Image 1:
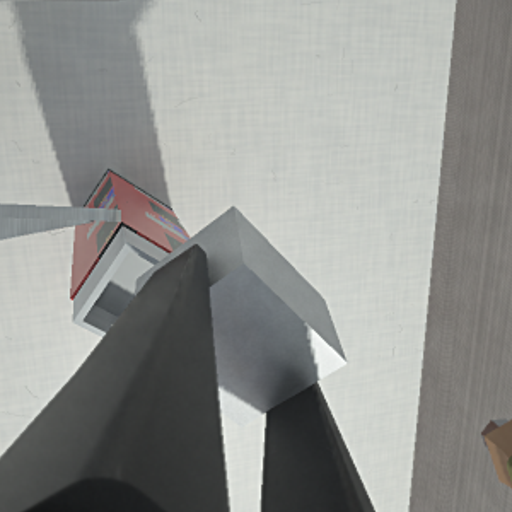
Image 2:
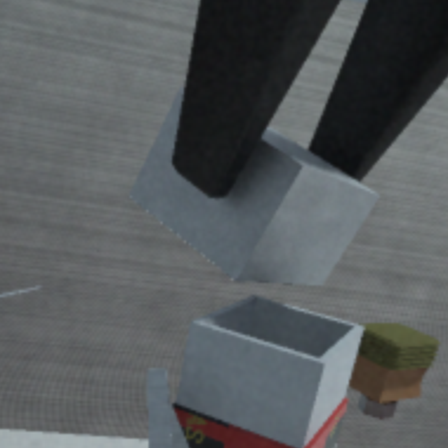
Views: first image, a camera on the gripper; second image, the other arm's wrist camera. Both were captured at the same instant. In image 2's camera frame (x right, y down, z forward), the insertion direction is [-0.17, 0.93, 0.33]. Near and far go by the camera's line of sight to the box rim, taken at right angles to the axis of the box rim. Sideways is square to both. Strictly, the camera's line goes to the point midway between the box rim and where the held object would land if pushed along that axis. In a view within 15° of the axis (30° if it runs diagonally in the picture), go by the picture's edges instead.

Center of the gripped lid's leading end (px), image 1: [233, 288]
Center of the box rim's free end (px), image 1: [152, 311]
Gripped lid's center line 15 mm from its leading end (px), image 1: [238, 325]
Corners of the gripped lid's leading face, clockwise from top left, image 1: [136, 278], [233, 204], [324, 298], [233, 358]
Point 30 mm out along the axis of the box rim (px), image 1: [166, 361]
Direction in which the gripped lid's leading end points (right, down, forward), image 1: [-0.09, -0.54, 0.84]
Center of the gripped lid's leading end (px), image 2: [230, 244]
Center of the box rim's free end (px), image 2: [283, 324]
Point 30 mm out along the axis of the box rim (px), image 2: [318, 178]
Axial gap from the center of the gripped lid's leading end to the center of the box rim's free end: 11.4 mm
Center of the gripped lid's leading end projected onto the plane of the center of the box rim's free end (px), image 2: [221, 291]
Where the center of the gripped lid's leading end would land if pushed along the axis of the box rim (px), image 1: [223, 274]
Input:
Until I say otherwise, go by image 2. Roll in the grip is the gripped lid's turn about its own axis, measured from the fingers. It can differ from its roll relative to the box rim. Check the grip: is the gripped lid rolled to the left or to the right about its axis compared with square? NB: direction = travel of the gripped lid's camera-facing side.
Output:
Right
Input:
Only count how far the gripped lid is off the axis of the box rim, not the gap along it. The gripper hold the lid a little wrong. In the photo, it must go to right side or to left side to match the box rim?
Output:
Right side
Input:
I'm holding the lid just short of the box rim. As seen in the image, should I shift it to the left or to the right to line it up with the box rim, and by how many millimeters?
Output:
To the right, 15.1 mm
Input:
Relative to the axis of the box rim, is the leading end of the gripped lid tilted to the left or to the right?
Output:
Left
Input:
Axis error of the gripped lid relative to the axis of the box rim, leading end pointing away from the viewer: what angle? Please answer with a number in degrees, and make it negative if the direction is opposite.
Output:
4
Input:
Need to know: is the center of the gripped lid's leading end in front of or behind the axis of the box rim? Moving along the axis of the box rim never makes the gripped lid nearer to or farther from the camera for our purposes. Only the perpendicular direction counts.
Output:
Behind
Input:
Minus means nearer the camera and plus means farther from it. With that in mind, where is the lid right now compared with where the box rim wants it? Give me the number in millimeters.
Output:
+17.4 mm
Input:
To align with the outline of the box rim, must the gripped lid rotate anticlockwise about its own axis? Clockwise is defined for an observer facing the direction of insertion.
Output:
Yes
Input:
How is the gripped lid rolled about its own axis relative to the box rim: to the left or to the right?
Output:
Left
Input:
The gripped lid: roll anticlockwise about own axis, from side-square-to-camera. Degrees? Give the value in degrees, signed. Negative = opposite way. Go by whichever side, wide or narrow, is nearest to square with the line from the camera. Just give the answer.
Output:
-30
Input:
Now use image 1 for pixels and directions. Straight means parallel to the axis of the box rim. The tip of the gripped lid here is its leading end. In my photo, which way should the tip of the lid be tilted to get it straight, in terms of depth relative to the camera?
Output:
Away from the camera
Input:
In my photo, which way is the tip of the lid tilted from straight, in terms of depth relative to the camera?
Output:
Toward the camera
